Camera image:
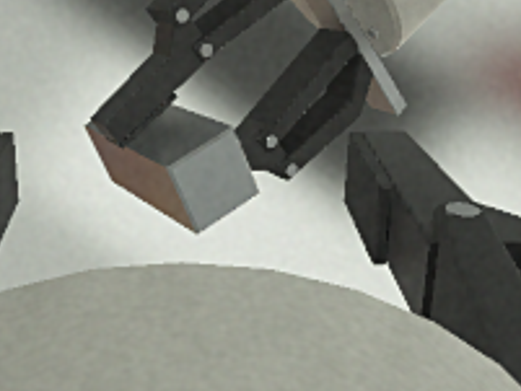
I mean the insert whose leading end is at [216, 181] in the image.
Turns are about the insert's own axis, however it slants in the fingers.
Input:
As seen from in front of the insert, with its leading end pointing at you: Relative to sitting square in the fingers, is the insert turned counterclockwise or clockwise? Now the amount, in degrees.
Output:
13 degrees clockwise

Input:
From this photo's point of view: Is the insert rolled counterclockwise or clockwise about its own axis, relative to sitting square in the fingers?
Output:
Clockwise
